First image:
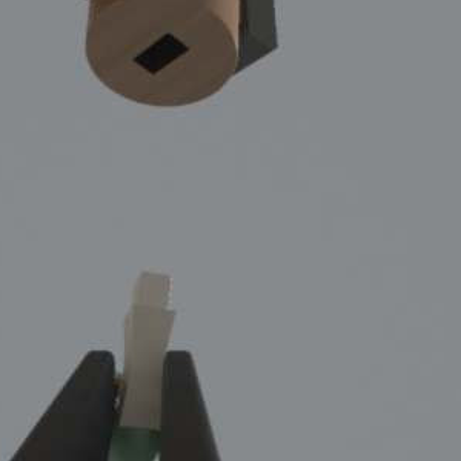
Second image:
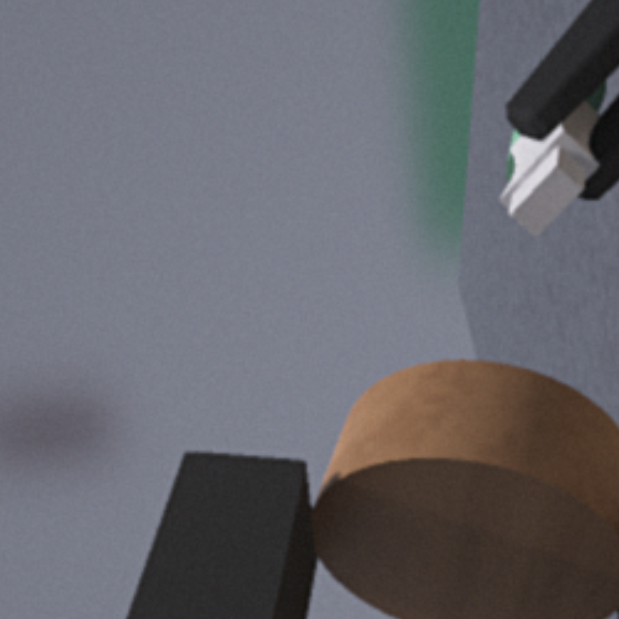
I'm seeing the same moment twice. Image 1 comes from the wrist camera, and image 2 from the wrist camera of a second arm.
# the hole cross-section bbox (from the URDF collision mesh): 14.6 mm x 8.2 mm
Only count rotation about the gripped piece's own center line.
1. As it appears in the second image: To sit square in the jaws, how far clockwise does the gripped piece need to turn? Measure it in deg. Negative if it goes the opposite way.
10.9

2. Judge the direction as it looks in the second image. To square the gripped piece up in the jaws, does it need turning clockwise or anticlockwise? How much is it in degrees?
Clockwise, 10.9°

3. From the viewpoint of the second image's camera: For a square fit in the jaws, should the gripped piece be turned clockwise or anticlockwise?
Clockwise
